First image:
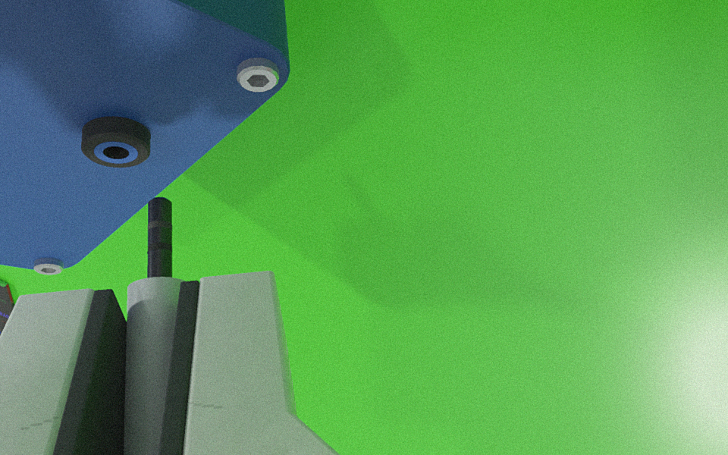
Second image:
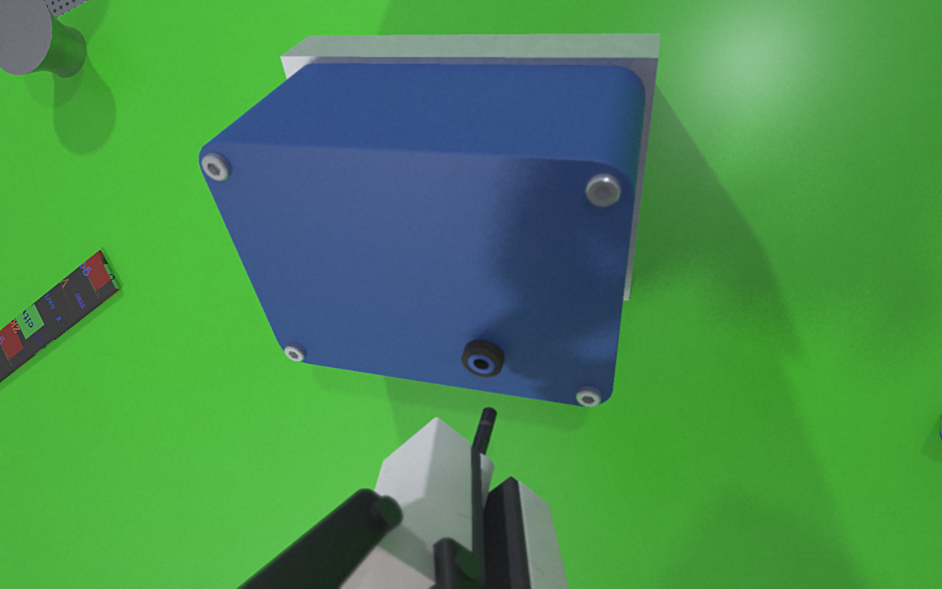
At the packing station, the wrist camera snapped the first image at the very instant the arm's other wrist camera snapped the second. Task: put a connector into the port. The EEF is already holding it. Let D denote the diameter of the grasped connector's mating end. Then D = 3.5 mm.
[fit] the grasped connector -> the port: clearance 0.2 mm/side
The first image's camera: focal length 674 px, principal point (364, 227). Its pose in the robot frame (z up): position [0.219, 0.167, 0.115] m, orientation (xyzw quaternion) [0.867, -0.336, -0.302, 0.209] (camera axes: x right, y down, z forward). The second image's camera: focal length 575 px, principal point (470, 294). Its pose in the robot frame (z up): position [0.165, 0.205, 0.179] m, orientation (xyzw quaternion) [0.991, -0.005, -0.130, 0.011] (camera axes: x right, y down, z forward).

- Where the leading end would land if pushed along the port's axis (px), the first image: (160, 150)
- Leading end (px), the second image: (490, 410)
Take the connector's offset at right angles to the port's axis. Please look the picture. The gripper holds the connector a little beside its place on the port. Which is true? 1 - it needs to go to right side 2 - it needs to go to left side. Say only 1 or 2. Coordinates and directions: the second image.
2
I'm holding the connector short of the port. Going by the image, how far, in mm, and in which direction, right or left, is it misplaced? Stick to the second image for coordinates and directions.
5.4 mm, right
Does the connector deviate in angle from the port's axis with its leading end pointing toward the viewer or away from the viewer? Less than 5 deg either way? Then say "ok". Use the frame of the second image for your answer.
ok
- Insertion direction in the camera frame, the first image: [-0.11, -0.90, 0.41]
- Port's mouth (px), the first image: (116, 152)
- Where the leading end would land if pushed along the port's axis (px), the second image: (499, 381)
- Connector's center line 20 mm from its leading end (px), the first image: (159, 328)
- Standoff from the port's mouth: 8.8 mm
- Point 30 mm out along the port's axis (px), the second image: (444, 474)
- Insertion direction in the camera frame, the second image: [0.26, -0.65, 0.71]
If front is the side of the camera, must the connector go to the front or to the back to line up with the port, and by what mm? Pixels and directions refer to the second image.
To the front, 4.1 mm.
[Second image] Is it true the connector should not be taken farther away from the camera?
Yes
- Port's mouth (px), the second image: (481, 364)
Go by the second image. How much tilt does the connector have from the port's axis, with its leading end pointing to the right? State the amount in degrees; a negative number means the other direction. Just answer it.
0
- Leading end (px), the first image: (160, 200)
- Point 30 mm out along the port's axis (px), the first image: (107, 340)
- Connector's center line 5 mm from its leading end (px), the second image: (485, 428)
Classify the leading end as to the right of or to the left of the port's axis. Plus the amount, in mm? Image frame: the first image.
Right, 6.6 mm
